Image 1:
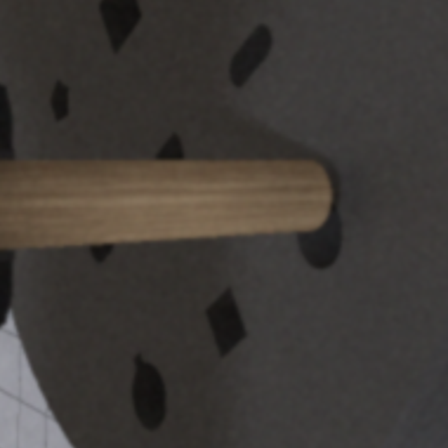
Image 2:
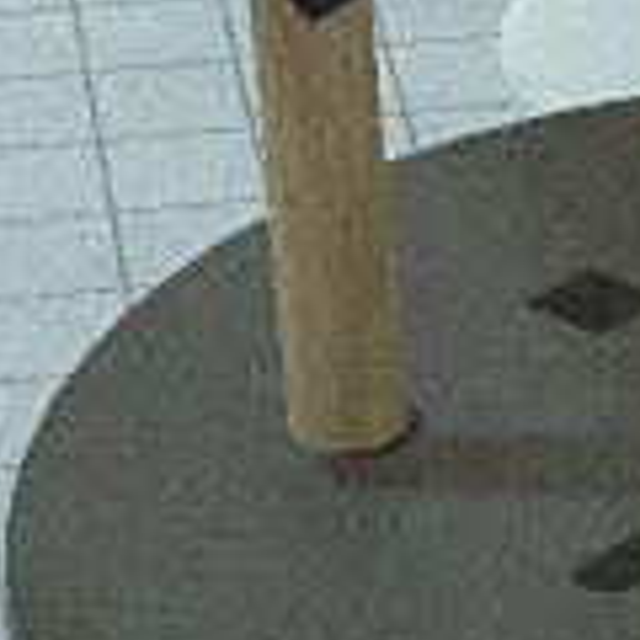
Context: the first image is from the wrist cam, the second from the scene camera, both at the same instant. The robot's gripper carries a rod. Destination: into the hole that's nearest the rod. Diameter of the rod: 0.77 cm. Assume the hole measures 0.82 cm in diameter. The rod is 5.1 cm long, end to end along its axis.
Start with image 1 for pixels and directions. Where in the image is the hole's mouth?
(319, 232)

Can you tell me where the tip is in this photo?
(307, 195)

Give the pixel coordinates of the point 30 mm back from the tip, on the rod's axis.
(44, 203)

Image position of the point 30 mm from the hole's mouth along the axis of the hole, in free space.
(60, 249)

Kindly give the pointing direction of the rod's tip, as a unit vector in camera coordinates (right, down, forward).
[0.68, 0.01, 0.73]

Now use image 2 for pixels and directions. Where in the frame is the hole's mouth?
(363, 424)

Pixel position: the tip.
(348, 421)

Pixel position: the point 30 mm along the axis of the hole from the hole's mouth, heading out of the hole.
(346, 17)

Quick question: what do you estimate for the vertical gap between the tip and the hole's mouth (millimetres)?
3.0 mm

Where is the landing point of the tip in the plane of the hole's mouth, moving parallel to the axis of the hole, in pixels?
(349, 460)

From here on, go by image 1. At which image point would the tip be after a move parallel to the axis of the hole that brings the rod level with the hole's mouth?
(329, 194)

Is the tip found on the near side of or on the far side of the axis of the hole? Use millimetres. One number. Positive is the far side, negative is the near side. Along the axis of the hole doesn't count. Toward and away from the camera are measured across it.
-2.1

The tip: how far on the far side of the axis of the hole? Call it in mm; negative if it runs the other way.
-2.1

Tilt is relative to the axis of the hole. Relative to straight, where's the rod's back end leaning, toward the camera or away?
It's leaning toward the camera.

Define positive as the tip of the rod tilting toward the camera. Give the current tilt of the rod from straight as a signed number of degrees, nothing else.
-2.3

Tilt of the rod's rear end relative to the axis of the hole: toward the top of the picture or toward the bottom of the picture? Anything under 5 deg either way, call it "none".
none
